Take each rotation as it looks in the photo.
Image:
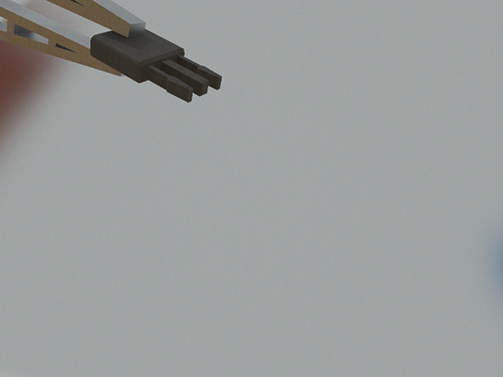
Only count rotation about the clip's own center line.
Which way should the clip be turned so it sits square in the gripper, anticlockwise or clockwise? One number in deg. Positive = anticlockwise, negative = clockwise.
-10.1
